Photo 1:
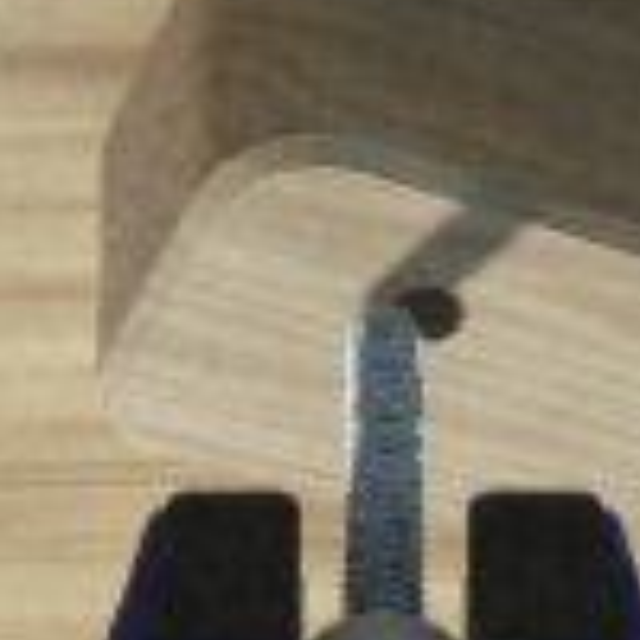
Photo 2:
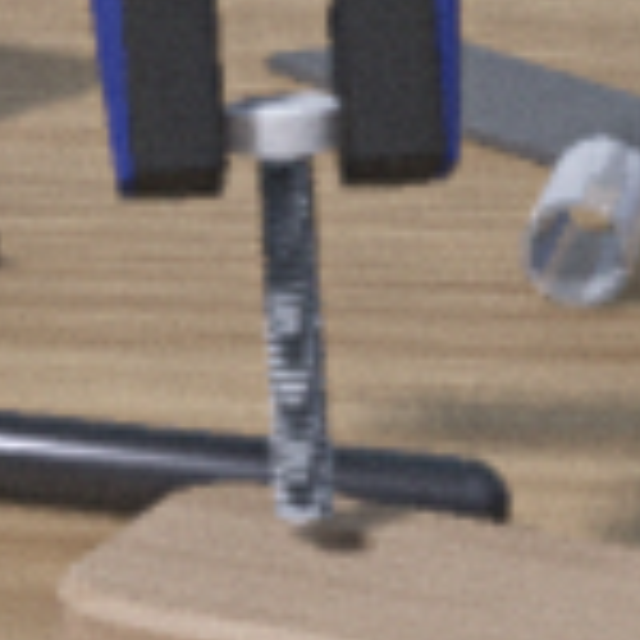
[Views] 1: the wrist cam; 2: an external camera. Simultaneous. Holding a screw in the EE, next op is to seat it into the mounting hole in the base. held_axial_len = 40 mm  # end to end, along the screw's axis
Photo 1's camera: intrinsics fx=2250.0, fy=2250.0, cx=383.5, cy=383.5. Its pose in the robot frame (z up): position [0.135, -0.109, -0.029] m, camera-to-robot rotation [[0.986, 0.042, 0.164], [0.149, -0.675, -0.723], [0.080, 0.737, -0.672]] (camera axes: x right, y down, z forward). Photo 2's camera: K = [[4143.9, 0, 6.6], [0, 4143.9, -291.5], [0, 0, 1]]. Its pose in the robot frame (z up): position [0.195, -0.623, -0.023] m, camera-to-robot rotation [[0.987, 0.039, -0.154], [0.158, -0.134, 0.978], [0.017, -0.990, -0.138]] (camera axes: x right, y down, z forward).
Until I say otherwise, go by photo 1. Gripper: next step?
Swing the screw's back end 4.0° to the right and 6.3° away from the viewer, pivoting on its tip. Shift the screw 4 mm to the right and 1 mm away from the viewer. Then slide it straight in.
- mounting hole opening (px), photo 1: (426, 316)
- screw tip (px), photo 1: (383, 332)
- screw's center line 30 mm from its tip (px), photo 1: (383, 606)
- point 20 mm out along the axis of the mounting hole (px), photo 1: (451, 504)
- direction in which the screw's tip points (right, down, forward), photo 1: [0.00, -0.67, 0.75]
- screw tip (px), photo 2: (305, 515)
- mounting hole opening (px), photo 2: (343, 542)
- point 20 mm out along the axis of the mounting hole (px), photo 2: (349, 341)
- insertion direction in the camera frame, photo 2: [-0.02, 0.99, 0.14]
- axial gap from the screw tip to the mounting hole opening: 2 mm
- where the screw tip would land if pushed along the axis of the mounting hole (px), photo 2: (304, 538)
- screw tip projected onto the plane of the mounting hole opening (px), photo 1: (381, 311)

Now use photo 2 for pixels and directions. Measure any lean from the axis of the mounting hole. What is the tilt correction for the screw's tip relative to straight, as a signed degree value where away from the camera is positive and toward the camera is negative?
+5.6°

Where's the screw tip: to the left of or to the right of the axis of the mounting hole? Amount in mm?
left, 4 mm
